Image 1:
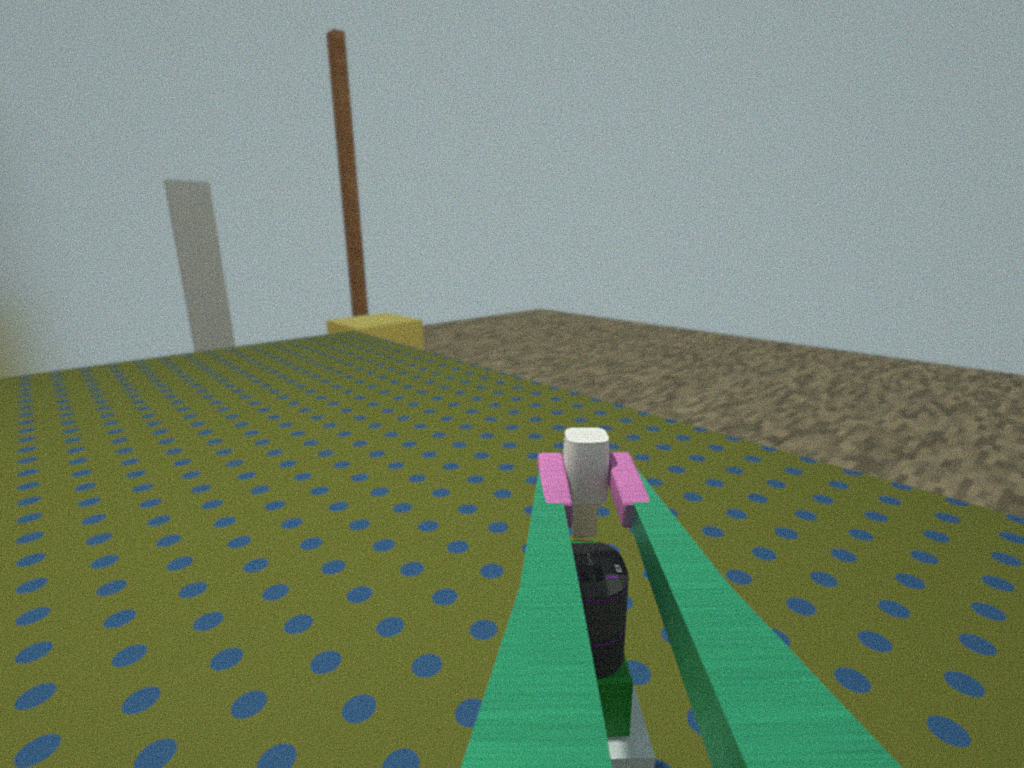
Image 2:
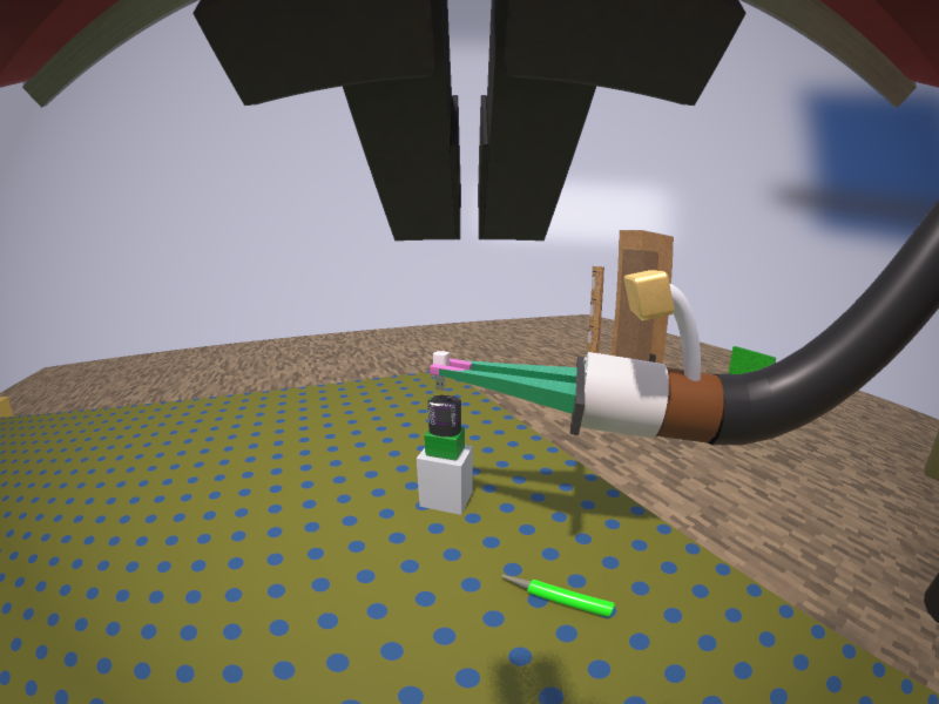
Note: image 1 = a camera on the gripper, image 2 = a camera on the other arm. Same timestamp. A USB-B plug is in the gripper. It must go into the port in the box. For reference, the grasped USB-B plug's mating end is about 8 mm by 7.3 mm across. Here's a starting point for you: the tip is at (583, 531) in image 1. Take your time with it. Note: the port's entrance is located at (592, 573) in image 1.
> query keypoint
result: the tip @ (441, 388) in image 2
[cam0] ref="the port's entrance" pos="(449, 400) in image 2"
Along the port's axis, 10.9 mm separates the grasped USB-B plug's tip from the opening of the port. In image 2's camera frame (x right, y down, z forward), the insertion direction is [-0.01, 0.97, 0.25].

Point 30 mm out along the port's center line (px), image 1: (595, 483)
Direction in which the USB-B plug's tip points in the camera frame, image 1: [0.01, 0.96, 0.28]
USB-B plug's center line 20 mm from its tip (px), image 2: (441, 366)
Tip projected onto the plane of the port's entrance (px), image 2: (441, 400)
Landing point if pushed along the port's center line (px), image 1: (582, 561)

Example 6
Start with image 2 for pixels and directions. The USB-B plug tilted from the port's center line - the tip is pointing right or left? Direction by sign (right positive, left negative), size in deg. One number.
0

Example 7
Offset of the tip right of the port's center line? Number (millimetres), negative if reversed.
-6.4

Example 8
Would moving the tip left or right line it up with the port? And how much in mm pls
6.4 mm right

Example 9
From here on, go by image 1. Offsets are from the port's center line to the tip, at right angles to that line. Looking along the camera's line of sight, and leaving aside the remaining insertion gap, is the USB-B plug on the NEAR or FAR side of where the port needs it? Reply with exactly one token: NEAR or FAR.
FAR

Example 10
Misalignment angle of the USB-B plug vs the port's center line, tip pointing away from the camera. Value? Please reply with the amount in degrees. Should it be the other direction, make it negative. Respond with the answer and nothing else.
0
